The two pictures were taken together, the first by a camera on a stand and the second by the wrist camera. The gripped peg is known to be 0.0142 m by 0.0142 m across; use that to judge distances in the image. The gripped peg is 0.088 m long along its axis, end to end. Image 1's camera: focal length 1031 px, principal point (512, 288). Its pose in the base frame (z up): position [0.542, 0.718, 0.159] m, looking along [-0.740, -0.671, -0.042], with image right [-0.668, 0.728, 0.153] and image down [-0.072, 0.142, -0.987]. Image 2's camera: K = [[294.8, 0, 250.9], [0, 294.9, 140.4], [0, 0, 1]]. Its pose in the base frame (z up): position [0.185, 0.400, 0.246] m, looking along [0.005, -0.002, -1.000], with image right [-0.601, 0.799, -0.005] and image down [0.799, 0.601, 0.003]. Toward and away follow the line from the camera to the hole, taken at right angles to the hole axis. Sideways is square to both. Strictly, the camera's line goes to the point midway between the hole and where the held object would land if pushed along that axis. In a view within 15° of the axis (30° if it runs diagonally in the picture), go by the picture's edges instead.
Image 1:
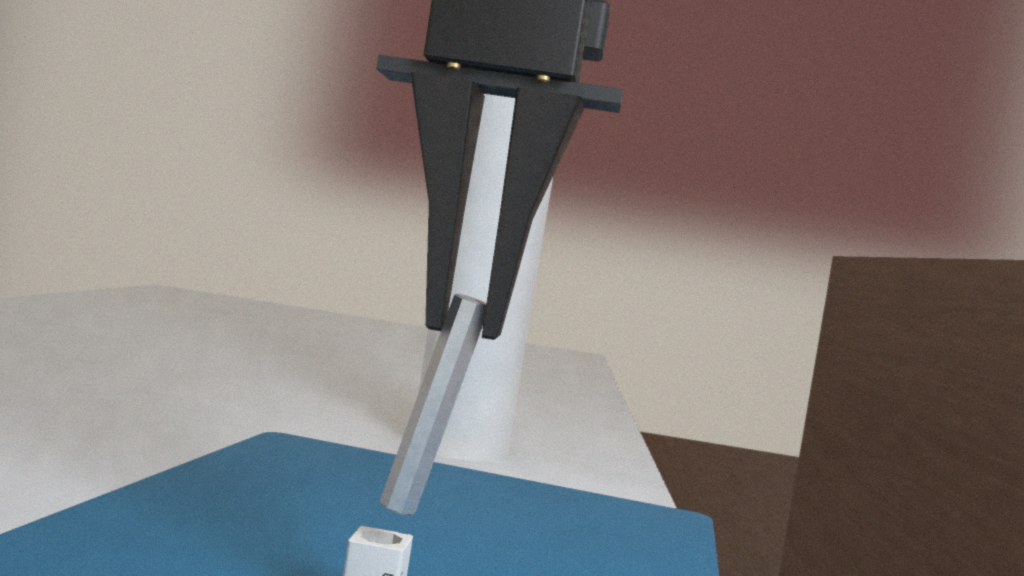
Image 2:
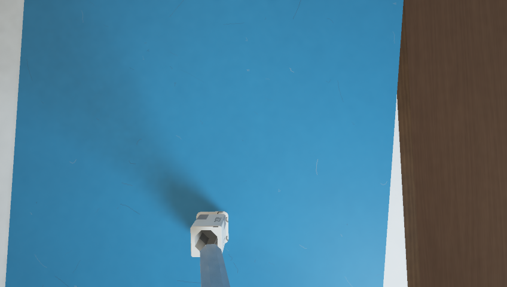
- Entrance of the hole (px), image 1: (381, 537)
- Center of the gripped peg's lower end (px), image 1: (397, 508)
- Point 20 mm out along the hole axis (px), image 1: (388, 488)
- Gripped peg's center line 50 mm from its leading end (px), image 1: (439, 390)
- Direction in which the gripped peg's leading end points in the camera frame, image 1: [-0.34, 0.94, 0.06]
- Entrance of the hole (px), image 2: (206, 241)
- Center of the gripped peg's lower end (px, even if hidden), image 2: (210, 254)
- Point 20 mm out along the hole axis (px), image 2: (201, 252)
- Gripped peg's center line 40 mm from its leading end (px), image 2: (214, 282)
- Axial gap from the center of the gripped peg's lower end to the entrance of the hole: 13.9 mm
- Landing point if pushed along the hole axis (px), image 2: (213, 246)
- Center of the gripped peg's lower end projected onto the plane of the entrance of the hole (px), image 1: (392, 542)
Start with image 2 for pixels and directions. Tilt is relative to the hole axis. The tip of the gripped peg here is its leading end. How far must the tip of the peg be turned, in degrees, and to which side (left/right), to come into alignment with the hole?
10 degrees, right
